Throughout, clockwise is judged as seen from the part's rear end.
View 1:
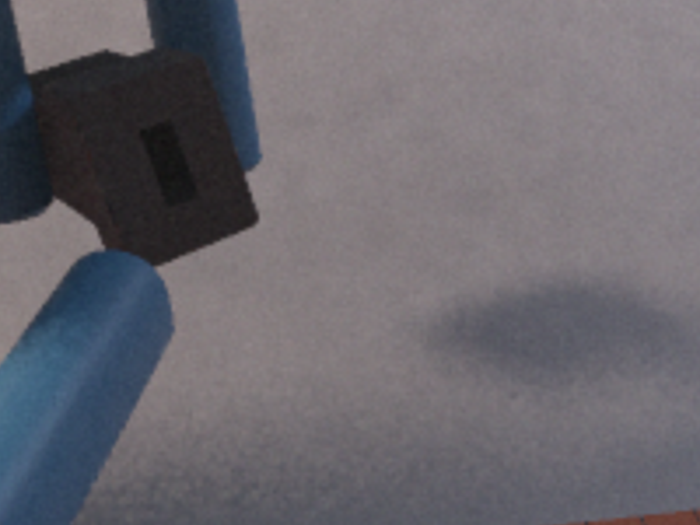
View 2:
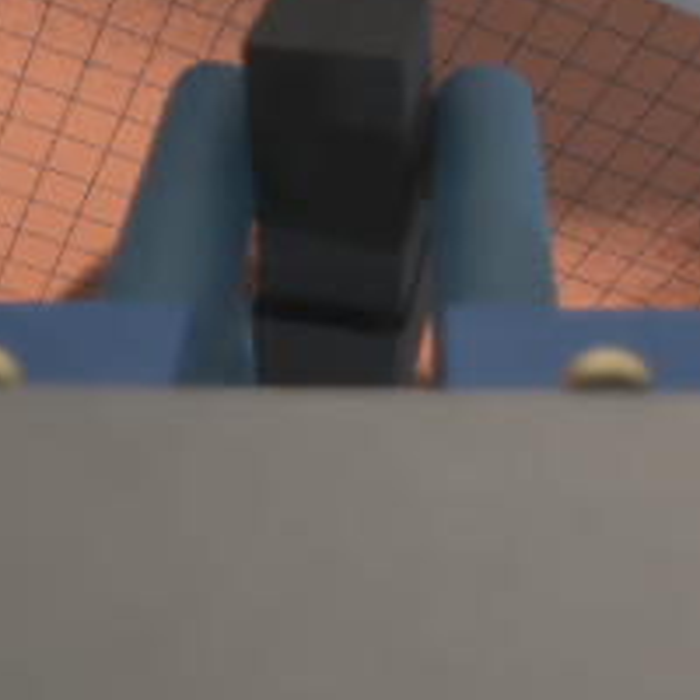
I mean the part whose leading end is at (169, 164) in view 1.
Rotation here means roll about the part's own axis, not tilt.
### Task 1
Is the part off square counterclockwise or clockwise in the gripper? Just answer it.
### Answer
clockwise

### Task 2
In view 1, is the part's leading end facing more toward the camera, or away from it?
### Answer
toward

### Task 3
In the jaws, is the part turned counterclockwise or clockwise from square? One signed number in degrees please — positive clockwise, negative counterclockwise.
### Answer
10
